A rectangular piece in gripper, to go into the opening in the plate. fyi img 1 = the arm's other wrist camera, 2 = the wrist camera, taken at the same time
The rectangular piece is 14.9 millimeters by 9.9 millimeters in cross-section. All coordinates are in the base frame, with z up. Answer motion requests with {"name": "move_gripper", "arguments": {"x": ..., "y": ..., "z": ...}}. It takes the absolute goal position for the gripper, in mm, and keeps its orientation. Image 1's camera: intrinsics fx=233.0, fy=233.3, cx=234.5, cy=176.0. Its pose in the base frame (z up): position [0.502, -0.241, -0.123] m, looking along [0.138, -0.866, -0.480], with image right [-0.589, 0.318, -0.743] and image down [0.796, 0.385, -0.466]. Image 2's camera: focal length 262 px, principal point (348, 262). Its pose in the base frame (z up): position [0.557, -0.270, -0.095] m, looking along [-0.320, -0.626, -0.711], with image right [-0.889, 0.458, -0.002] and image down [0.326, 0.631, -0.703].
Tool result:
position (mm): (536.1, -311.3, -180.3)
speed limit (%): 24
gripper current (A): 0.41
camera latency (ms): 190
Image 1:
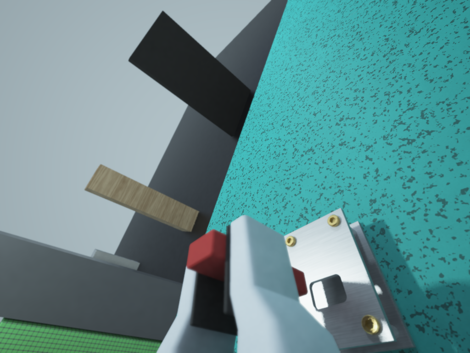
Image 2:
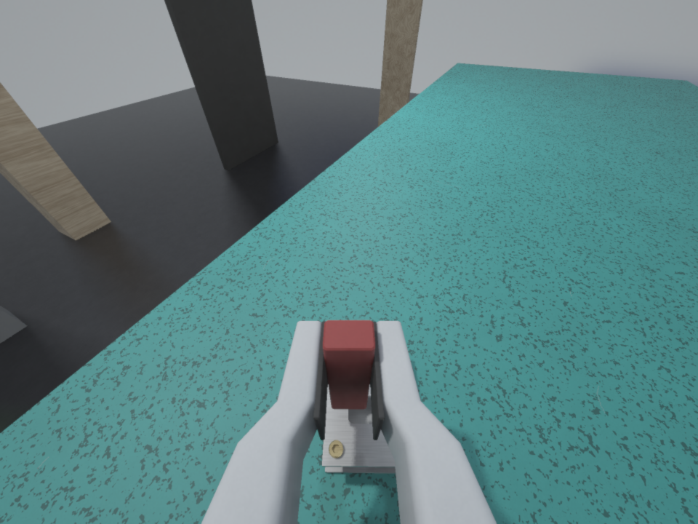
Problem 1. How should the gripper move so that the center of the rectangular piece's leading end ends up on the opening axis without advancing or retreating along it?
{"name": "move_gripper", "arguments": {"x": 529.3, "y": -306.8, "z": -180.3}}

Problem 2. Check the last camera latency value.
190 ms
